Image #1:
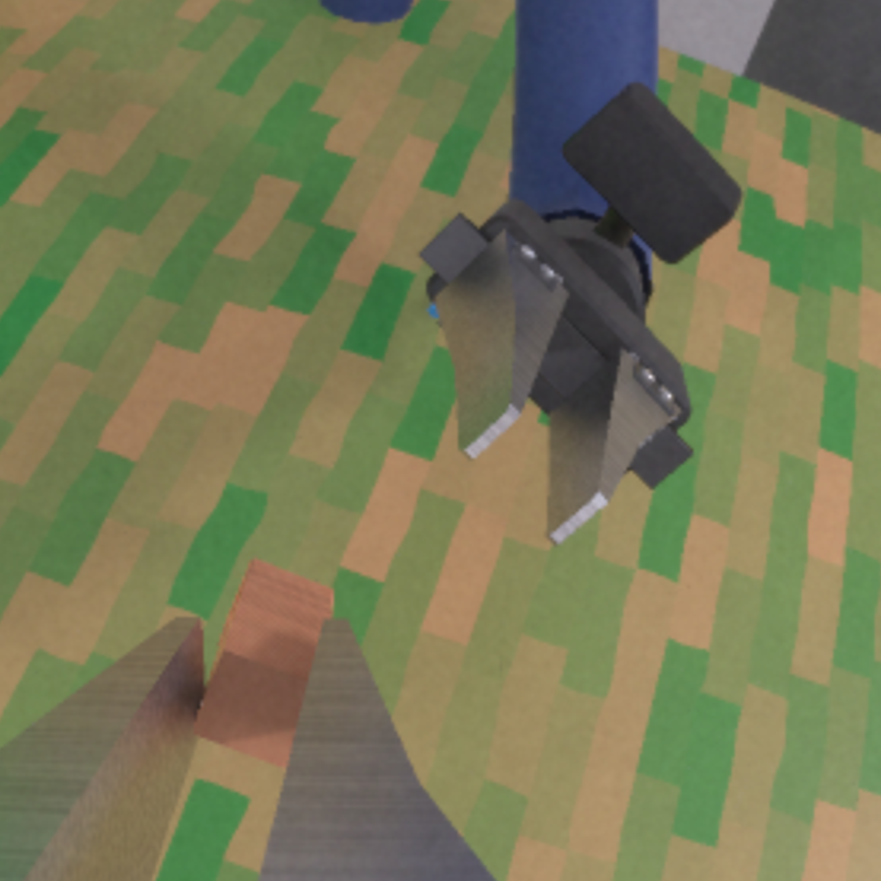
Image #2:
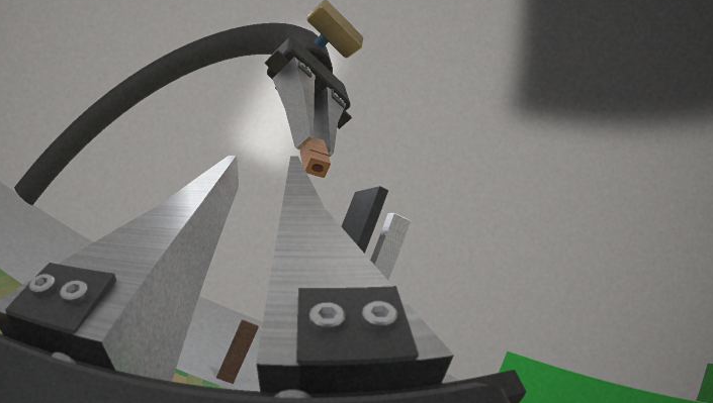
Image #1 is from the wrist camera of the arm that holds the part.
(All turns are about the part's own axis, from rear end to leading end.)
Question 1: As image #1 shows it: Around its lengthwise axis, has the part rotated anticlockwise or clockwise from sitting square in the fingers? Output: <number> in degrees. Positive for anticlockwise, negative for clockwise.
-23

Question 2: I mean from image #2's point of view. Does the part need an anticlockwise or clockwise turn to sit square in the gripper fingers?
clockwise

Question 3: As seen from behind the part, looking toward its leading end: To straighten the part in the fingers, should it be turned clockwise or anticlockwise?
anticlockwise

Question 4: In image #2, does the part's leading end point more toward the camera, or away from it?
toward

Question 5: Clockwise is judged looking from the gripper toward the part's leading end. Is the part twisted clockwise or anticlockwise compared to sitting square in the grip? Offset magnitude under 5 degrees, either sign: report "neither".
clockwise
